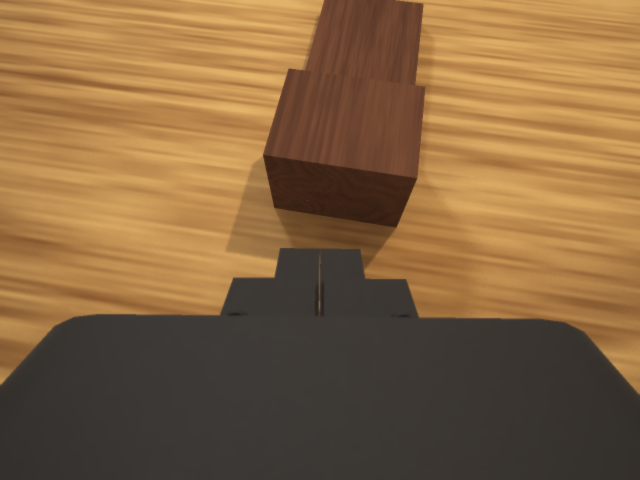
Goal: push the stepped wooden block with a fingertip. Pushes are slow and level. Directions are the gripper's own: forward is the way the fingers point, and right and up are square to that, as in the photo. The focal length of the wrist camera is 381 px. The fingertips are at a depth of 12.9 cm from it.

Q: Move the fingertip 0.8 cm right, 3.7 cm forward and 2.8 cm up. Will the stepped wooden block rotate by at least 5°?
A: No

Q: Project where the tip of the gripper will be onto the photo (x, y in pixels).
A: (341, 156)

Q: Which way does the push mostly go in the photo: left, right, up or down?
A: up

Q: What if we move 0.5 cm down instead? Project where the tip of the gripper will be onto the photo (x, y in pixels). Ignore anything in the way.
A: (319, 278)

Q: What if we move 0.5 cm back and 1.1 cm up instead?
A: (320, 246)

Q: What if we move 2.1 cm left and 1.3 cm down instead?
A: (259, 298)

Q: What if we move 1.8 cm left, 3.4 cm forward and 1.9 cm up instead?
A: (275, 178)
